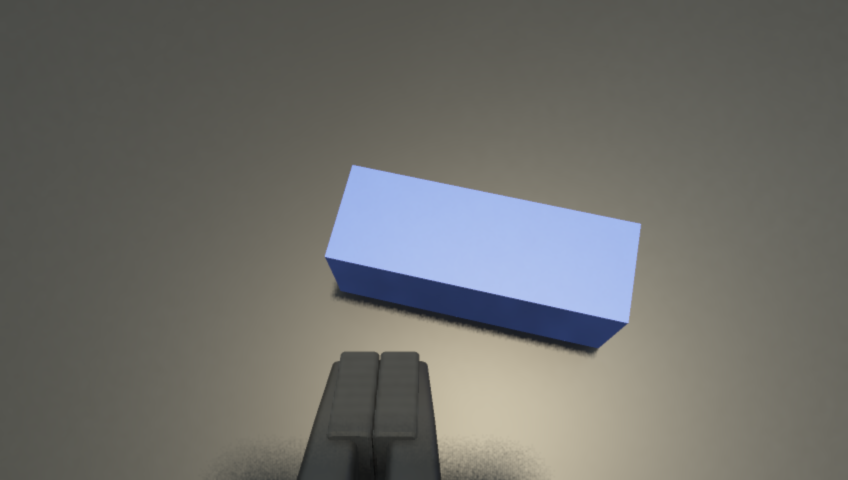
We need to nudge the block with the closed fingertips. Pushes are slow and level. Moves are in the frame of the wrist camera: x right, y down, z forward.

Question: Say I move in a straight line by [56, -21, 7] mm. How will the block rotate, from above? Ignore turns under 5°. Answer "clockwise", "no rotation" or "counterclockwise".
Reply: counterclockwise

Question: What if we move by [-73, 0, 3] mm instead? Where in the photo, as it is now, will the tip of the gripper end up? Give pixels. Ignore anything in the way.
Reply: [12, 375]

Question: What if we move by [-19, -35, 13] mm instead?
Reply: [296, 203]

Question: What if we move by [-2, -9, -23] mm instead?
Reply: [359, 352]
